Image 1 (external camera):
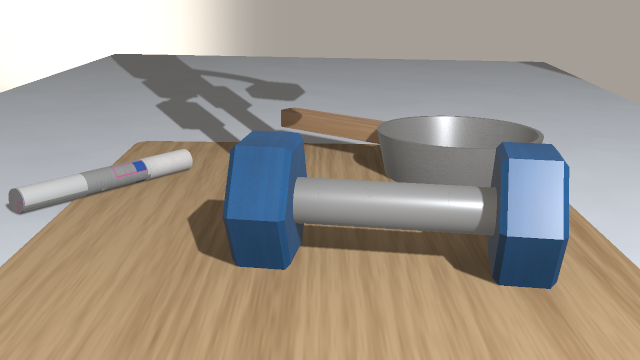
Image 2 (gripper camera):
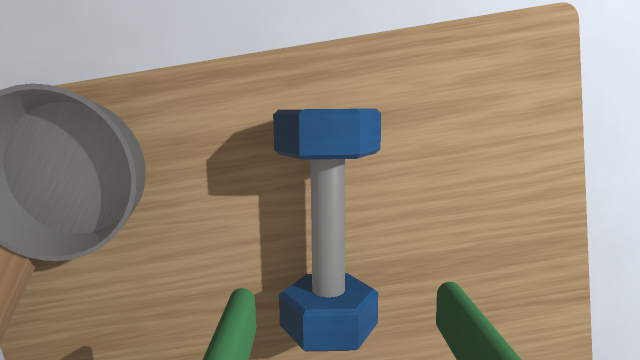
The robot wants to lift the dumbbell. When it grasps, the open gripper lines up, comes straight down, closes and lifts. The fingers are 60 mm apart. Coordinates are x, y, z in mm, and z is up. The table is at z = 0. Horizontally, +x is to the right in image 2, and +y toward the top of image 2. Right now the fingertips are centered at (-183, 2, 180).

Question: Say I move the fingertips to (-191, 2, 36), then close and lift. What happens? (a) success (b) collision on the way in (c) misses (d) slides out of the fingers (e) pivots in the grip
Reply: d

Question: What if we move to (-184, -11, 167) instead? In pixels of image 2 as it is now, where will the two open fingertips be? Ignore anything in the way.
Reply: (260, 328) and (422, 323)
